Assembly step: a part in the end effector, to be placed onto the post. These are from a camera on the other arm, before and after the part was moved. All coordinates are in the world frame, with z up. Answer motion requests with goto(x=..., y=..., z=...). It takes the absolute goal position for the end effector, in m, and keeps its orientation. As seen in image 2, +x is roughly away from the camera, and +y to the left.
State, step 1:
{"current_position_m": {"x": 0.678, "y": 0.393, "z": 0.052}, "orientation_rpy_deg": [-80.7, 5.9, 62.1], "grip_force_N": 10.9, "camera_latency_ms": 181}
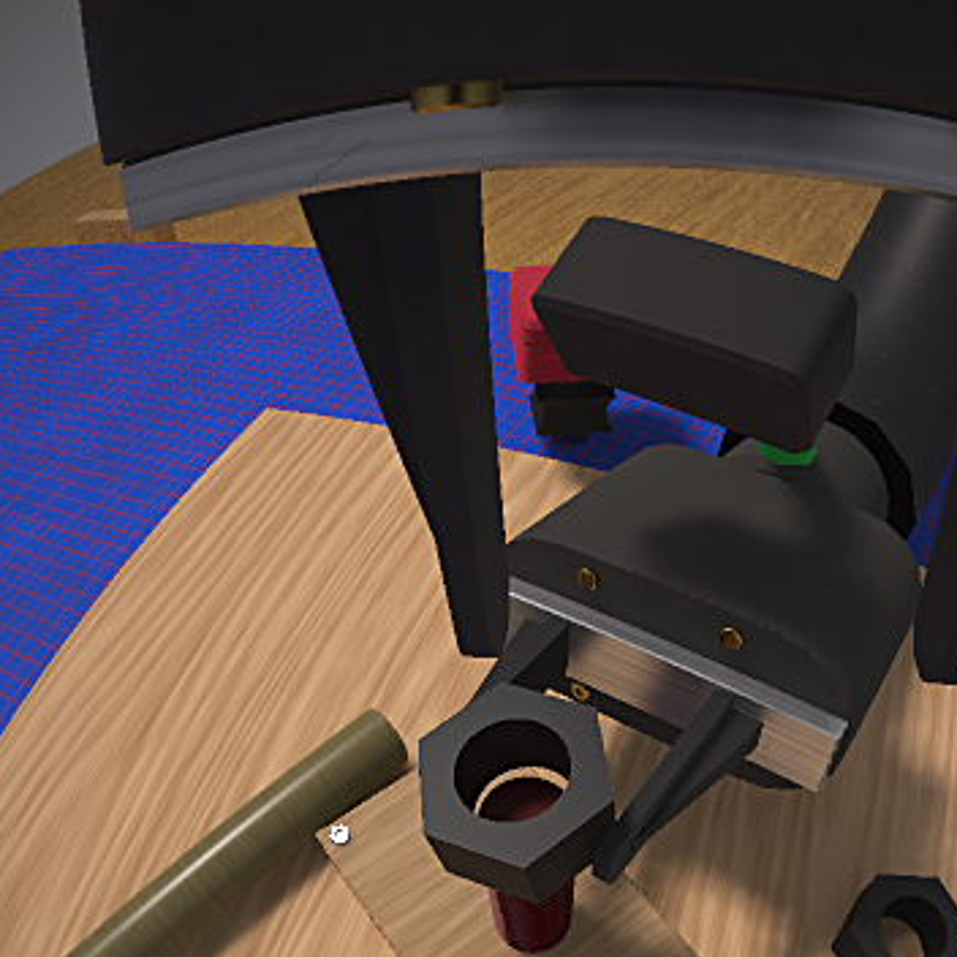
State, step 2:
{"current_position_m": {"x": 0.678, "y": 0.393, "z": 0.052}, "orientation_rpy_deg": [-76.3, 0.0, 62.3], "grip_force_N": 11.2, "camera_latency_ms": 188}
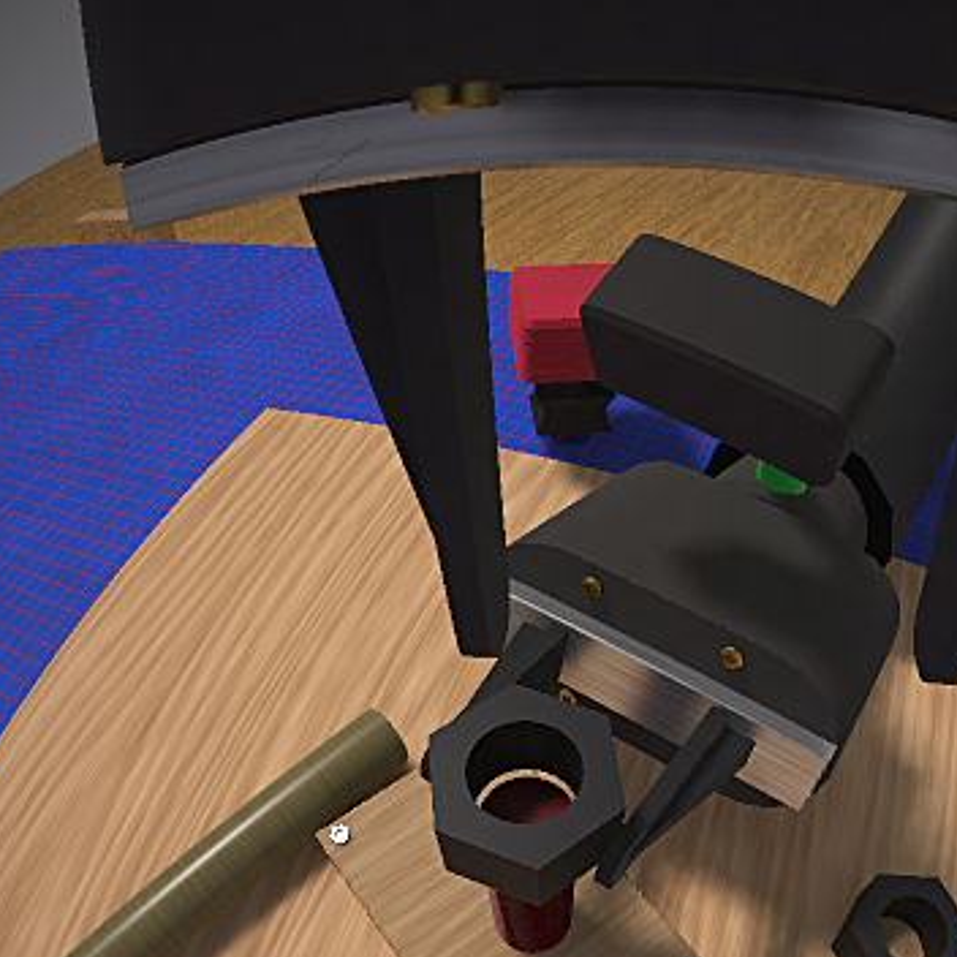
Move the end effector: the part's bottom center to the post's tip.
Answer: goto(x=0.678, y=0.393, z=0.051)
